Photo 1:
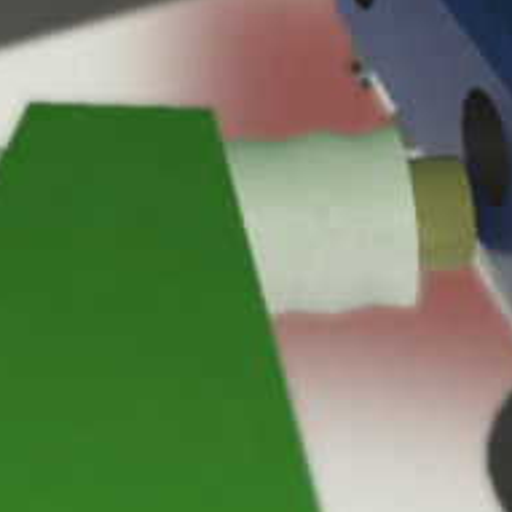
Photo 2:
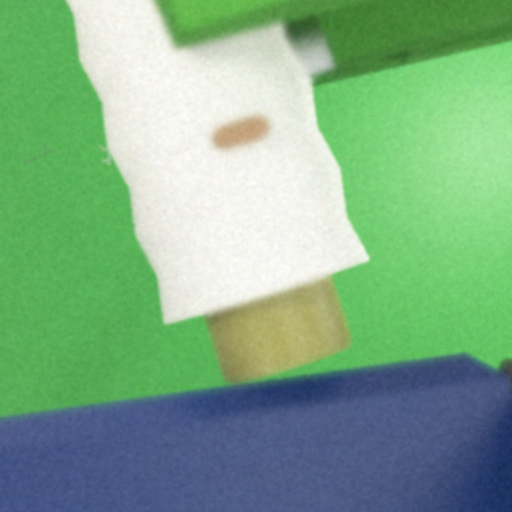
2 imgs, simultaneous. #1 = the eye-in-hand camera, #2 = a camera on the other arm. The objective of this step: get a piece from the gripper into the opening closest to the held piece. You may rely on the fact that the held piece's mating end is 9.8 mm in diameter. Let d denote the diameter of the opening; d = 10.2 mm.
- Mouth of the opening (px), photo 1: (485, 147)
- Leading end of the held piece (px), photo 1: (463, 210)
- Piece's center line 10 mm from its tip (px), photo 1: (350, 219)
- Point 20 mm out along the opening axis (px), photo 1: (262, 181)
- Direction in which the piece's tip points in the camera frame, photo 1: [1.00, -0.07, 0.03]
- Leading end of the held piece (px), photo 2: (288, 363)
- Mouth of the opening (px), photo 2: (281, 378)
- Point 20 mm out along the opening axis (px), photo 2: (244, 133)
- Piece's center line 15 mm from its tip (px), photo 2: (226, 170)
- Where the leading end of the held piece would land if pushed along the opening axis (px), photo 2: (290, 377)
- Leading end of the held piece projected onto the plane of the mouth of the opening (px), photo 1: (473, 208)
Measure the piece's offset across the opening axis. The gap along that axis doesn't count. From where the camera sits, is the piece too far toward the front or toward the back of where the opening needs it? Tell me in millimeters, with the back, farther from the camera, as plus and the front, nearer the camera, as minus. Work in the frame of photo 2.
-8 mm
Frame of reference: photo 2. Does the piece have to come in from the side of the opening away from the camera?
No
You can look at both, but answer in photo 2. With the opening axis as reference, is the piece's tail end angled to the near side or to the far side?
Near side
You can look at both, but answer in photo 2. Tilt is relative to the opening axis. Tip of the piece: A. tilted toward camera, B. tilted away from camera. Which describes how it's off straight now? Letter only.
B
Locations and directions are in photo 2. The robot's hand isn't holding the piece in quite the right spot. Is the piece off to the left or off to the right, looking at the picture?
It's off to the right.
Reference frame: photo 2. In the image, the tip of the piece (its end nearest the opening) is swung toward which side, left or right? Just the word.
right
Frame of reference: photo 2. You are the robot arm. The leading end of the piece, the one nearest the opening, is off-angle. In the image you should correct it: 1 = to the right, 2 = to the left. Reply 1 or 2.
2
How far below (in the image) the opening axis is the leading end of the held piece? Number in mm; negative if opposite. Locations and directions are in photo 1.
5
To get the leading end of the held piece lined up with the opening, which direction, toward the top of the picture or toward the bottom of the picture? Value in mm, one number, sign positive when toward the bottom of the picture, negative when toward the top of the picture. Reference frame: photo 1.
-5
